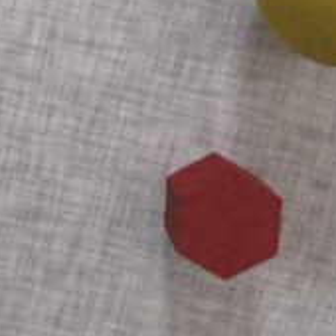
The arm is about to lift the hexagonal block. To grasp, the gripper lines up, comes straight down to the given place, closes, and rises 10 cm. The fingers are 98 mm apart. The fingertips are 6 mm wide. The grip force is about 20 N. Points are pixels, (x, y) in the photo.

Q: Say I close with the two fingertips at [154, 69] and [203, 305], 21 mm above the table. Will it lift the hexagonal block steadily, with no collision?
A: No
